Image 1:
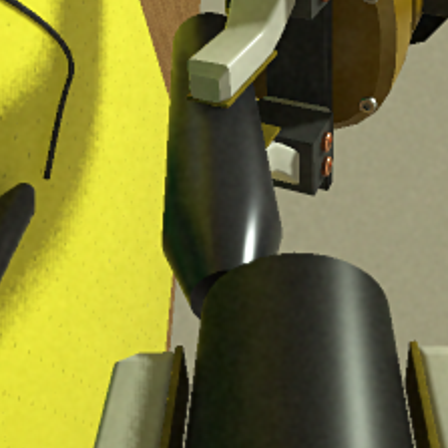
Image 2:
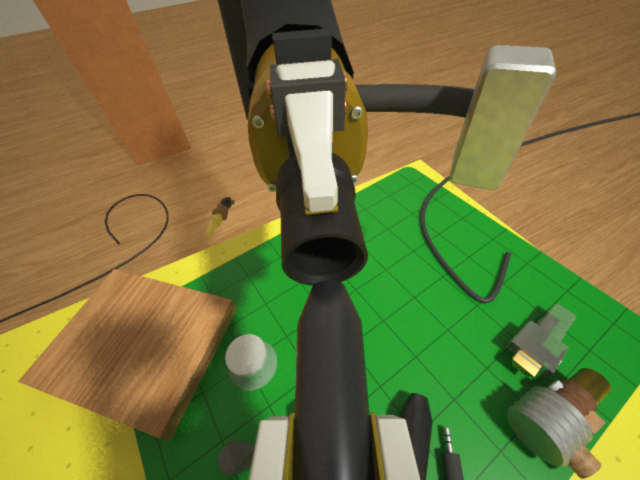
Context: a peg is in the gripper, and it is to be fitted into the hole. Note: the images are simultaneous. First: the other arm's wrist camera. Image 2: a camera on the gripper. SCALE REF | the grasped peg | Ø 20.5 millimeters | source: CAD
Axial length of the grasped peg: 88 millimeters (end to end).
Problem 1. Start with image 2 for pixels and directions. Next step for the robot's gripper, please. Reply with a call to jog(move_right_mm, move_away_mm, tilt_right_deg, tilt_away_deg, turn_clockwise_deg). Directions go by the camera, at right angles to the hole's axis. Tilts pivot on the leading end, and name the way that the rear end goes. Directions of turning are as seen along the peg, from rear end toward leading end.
jog(0.0, -10.3, 6, -8, 0)
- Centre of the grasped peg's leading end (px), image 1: [227, 298]
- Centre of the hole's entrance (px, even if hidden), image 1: [295, 317]
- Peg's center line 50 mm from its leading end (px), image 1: [214, 118]
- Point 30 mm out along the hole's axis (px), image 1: [292, 171]
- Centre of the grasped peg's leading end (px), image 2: [328, 287]
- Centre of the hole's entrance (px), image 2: [325, 262]
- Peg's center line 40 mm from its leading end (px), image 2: [332, 426]
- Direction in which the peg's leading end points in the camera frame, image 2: [-0.01, -0.85, 0.52]
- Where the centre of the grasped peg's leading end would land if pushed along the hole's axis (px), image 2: [327, 279]
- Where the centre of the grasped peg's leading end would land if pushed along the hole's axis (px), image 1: [225, 316]
